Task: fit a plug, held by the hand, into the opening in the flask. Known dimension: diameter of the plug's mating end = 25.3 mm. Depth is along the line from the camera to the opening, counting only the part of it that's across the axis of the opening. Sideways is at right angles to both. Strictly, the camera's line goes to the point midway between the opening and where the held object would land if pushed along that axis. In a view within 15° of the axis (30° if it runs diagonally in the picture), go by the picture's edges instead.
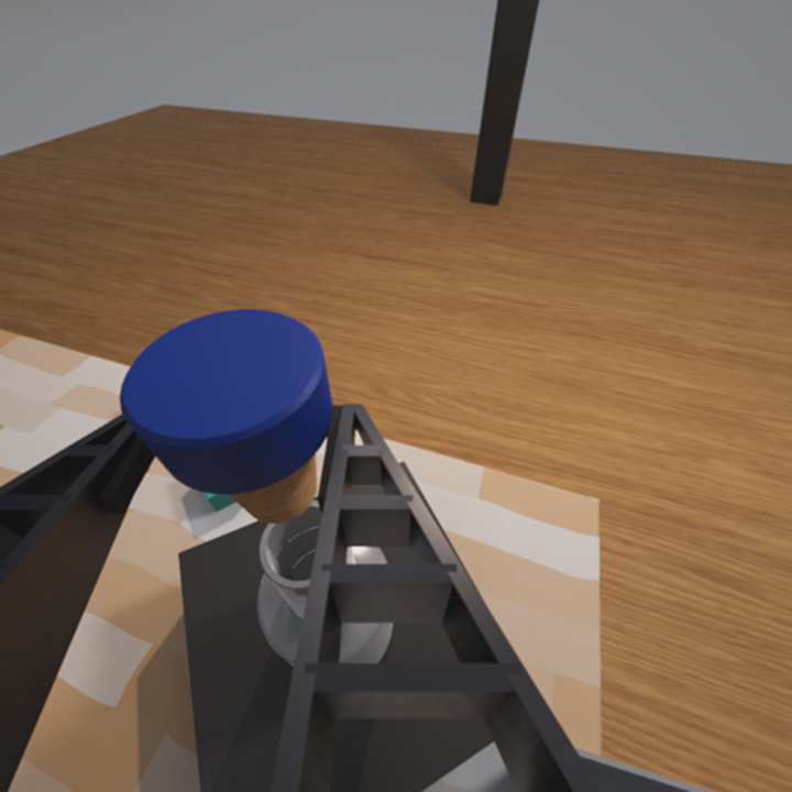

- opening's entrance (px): (304, 541)
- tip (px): (281, 489)
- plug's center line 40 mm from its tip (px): (235, 387)
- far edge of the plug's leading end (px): (269, 462)
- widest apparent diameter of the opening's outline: 81 px
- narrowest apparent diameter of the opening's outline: 69 px
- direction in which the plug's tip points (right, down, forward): [0.00, 0.67, 0.74]
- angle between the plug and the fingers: 86°
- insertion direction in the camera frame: [0.00, 0.67, 0.74]
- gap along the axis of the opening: 36 mm
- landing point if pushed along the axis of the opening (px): (304, 541)

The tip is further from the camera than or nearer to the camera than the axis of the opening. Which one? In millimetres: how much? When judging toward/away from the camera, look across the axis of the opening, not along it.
0 mm

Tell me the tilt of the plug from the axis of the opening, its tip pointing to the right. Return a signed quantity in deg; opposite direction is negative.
0

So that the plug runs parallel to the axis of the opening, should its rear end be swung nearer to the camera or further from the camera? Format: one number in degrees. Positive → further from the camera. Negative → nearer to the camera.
0
